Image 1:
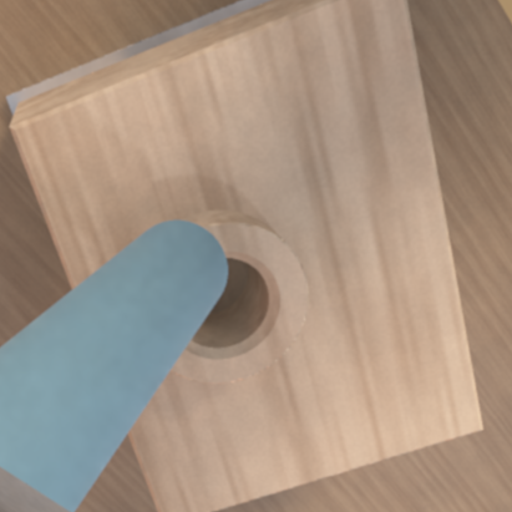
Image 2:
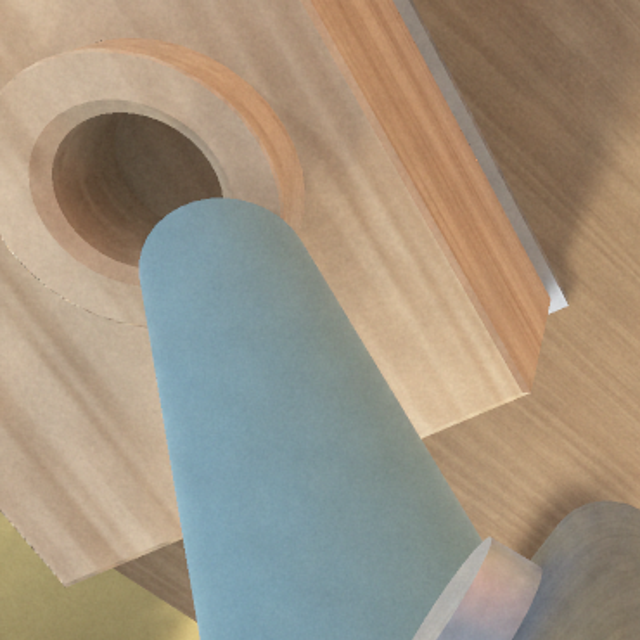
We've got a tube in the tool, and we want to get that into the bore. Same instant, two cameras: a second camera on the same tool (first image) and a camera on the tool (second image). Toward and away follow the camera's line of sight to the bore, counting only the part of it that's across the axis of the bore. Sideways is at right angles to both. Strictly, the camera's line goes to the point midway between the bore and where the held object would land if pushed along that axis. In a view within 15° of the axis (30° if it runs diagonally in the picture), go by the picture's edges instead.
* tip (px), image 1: (177, 269)
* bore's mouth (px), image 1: (222, 307)
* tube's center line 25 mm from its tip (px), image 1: (145, 304)
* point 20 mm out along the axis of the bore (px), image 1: (241, 340)
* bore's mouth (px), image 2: (133, 196)
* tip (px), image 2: (228, 275)
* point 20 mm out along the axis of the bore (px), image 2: (70, 235)
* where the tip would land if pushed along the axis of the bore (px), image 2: (239, 264)
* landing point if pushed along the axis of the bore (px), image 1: (174, 263)
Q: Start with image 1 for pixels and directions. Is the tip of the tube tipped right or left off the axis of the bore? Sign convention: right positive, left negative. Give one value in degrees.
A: +18
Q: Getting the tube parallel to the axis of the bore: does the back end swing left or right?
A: right
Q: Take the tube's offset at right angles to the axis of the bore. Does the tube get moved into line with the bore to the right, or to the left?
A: right
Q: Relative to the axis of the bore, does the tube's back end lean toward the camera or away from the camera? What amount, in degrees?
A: 12° toward
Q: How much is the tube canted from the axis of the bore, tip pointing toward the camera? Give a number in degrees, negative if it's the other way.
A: -12
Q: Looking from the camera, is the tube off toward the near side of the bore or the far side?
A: Near side
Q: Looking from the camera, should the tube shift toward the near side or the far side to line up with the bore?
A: Far side
